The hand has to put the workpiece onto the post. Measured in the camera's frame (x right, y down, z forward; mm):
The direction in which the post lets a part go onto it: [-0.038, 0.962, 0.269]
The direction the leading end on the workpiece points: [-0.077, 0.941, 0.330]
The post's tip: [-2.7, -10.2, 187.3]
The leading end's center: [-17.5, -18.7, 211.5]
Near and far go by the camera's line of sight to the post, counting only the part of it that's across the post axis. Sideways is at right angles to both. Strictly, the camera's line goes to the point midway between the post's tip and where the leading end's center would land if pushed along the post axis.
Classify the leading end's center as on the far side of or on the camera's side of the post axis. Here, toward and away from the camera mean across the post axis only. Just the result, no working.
far side
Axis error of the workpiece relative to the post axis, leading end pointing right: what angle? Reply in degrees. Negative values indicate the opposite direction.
-2
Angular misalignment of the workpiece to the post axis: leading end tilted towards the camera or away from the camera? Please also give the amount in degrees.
away, 4 degrees
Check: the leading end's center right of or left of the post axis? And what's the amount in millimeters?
left, 13.8 mm
